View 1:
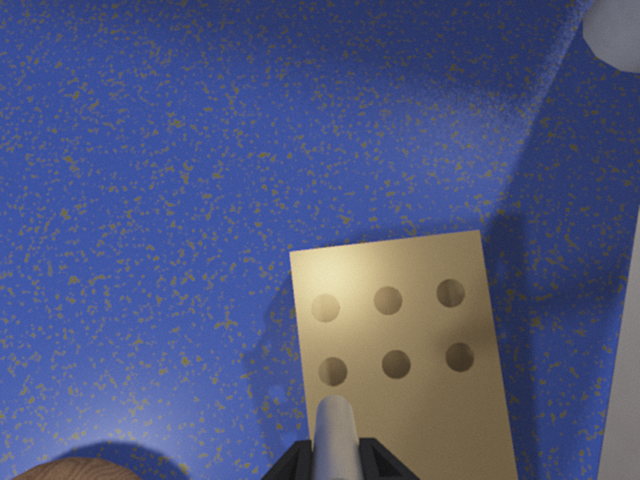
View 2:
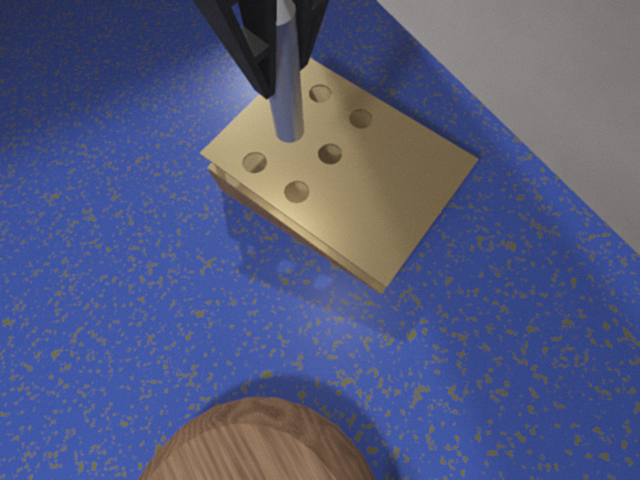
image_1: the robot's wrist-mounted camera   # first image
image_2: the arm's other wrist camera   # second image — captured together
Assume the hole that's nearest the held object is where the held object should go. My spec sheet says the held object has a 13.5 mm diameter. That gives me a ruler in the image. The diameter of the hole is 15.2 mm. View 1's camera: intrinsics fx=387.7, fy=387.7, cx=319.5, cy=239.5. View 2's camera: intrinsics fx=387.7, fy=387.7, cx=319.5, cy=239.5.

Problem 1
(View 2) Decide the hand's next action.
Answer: It's lined up and straight, so guide it straight in.
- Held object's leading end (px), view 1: (334, 413)
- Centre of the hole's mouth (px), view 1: (332, 371)
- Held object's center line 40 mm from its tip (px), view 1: (336, 465)
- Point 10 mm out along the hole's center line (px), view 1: (333, 376)
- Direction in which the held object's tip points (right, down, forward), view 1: [0.02, 0.10, 0.99]
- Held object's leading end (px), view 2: (289, 130)
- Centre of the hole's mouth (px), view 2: (296, 191)
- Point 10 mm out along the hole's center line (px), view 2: (295, 183)
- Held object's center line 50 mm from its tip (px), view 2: (277, 38)
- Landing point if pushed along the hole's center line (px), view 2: (297, 192)
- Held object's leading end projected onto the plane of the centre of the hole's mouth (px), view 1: (332, 372)

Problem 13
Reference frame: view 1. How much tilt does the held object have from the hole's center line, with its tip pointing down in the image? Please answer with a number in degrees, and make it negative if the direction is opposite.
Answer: 1

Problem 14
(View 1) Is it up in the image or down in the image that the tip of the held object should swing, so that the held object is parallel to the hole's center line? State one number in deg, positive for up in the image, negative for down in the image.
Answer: 1
